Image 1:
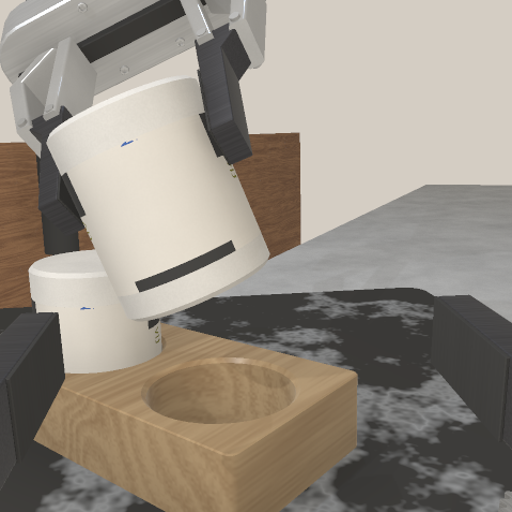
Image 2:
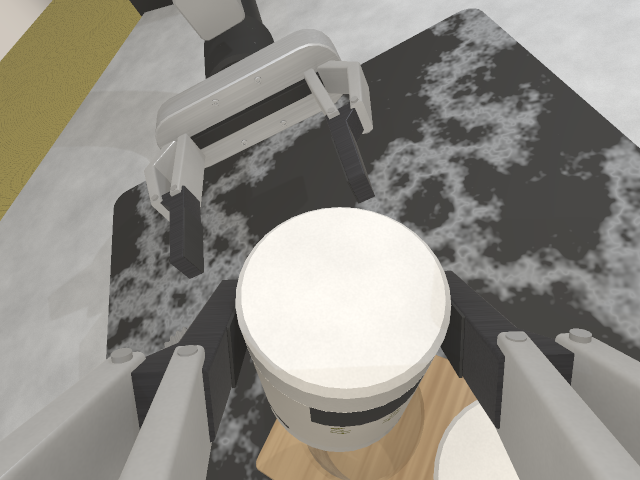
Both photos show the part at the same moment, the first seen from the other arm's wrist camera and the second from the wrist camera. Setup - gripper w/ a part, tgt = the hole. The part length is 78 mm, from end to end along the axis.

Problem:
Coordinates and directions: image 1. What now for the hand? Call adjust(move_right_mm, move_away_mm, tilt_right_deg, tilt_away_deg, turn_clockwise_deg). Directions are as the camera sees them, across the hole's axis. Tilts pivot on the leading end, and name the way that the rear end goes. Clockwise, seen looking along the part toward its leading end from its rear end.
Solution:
adjust(7.0, 4.4, 21, -3, 0)
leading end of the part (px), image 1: [200, 287]
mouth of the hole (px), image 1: [220, 386]
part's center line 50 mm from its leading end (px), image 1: [150, 174]
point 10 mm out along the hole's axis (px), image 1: [219, 364]
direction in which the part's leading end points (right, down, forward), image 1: [0.39, 0.91, 0.14]
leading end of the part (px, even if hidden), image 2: [337, 373]
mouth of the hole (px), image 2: [357, 410]
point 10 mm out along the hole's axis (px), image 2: [351, 406]
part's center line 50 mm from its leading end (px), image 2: [340, 326]
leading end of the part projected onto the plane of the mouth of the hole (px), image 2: [367, 397]
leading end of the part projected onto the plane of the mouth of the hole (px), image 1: [204, 391]
